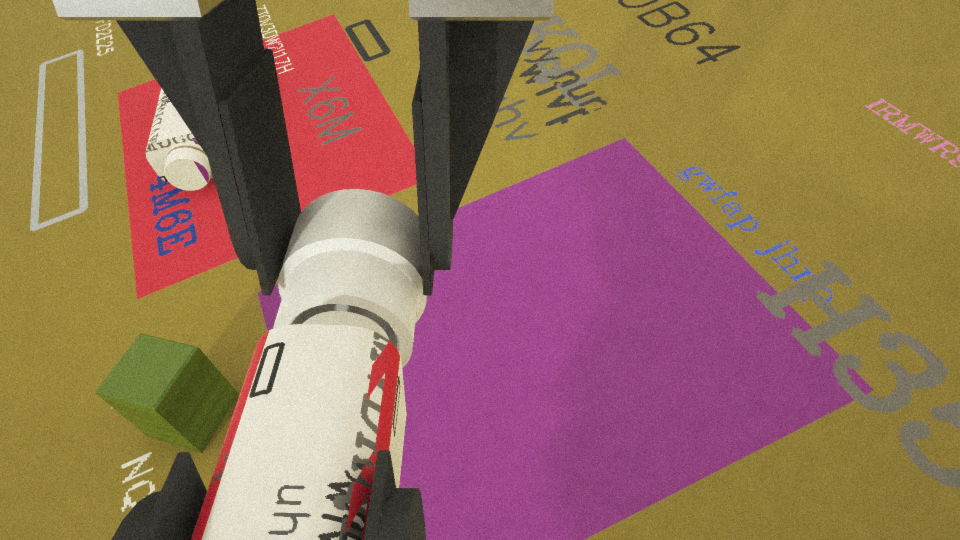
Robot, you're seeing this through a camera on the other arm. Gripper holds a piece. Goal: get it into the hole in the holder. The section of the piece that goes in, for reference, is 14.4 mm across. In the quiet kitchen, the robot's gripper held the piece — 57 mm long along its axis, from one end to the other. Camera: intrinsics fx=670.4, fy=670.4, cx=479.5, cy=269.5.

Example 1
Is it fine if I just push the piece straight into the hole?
Yes. It's lined up and straight, so slide it straight in.

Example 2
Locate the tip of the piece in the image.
[344, 341]

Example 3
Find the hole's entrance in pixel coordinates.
[343, 342]

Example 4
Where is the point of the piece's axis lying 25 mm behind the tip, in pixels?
[312, 495]

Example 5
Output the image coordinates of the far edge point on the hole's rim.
[337, 375]

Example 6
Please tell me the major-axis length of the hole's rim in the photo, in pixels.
109 px

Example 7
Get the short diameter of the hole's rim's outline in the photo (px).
69 px

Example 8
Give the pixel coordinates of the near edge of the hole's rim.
[350, 306]

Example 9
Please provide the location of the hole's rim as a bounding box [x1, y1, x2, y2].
[288, 305, 397, 376]

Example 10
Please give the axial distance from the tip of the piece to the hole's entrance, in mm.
0 mm

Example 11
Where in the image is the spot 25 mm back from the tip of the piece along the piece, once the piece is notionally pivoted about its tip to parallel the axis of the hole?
[314, 494]

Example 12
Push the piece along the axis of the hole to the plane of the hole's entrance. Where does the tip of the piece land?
[344, 340]
